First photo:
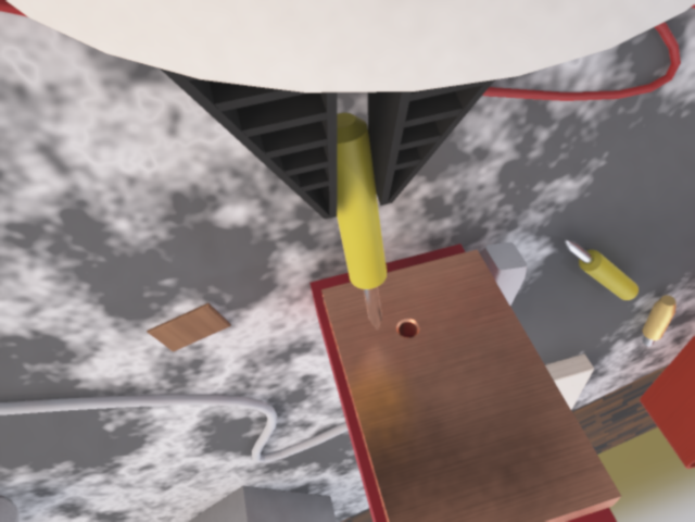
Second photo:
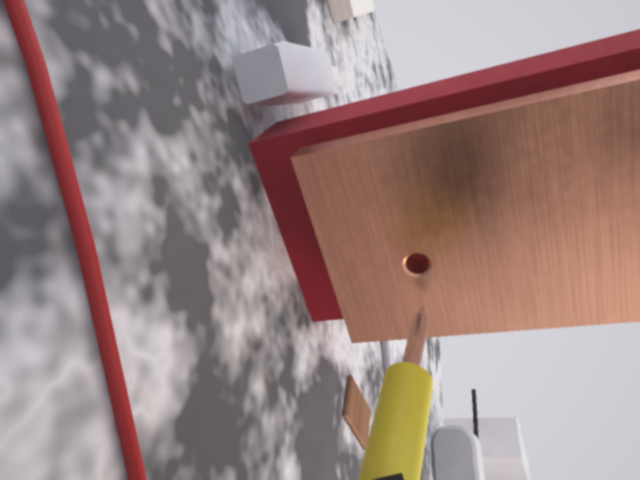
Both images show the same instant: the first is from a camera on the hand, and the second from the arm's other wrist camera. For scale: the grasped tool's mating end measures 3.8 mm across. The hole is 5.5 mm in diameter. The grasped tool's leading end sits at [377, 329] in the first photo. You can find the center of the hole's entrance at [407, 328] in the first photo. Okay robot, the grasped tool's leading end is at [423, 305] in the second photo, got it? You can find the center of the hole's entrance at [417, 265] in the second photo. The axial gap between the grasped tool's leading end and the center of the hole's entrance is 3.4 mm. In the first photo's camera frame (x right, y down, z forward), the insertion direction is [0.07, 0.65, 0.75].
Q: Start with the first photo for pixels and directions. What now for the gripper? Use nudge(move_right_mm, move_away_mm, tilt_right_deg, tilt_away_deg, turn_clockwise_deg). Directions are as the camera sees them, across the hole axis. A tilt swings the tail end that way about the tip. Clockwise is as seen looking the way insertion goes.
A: nudge(8.6, 2.3, 3, -3, 0)
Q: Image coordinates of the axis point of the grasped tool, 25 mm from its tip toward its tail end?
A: [367, 269]
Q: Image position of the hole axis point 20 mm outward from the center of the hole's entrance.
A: [408, 285]
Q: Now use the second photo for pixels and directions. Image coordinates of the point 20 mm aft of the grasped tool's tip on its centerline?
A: [410, 368]
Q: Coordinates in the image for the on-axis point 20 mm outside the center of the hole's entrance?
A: [408, 317]
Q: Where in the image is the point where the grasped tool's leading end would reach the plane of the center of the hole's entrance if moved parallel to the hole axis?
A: [424, 297]
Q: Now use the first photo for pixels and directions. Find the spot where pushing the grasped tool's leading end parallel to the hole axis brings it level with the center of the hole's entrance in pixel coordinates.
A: [378, 336]
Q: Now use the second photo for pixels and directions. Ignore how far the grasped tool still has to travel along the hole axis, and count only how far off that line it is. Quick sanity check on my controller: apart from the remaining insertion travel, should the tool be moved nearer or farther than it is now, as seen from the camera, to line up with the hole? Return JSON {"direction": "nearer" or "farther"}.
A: {"direction": "nearer"}
